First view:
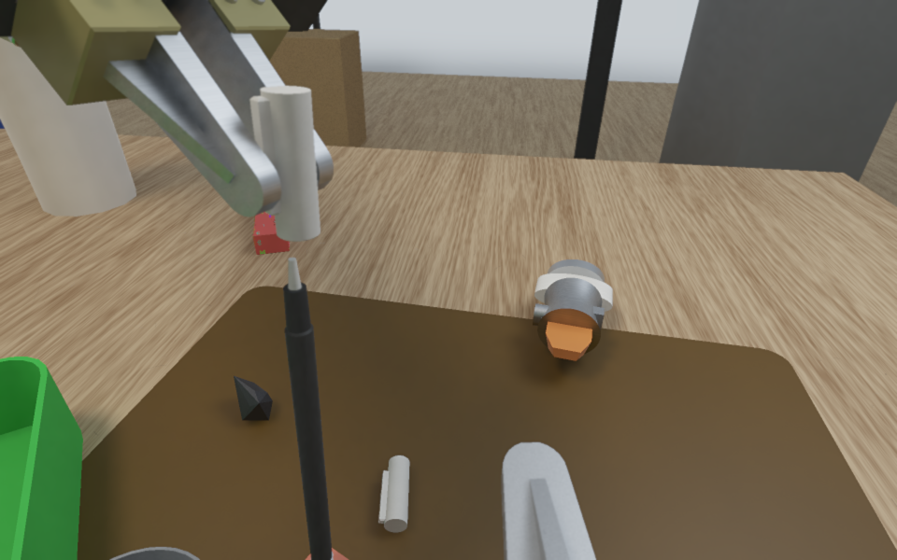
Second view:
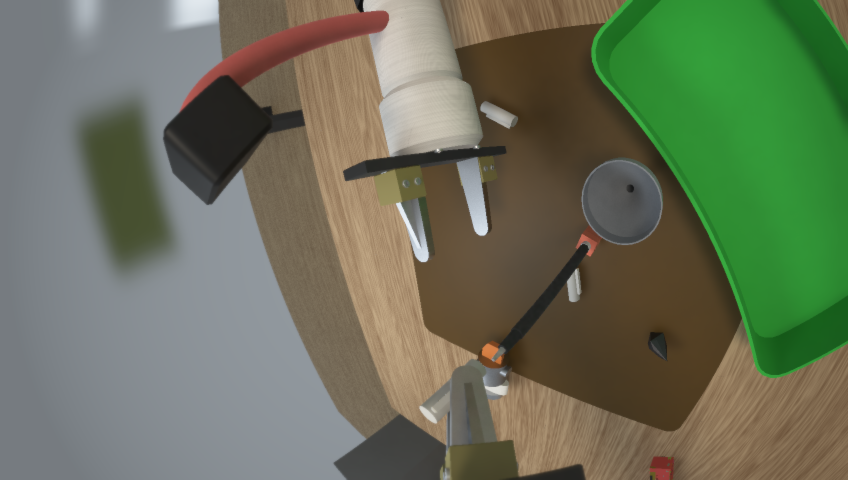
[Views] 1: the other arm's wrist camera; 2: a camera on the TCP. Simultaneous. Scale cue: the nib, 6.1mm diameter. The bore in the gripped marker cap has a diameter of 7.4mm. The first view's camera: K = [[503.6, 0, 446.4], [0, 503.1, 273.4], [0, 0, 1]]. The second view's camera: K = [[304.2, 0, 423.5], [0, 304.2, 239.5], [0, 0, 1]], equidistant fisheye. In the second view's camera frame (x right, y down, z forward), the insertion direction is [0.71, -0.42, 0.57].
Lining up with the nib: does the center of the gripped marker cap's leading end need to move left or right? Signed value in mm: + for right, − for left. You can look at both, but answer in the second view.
2.7
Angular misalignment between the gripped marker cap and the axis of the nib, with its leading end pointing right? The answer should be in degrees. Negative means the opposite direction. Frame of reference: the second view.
0
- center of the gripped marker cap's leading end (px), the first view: (298, 233)
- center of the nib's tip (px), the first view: (292, 259)
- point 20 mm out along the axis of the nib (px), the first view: (283, 177)
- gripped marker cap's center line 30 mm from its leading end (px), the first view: (286, 96)
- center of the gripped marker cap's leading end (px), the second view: (478, 366)
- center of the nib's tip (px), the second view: (493, 360)
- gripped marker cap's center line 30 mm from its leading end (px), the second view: (430, 412)
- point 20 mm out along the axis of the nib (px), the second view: (464, 389)
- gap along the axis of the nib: 7.3 mm
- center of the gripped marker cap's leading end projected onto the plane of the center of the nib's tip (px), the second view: (488, 356)
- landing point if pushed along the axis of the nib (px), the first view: (301, 261)
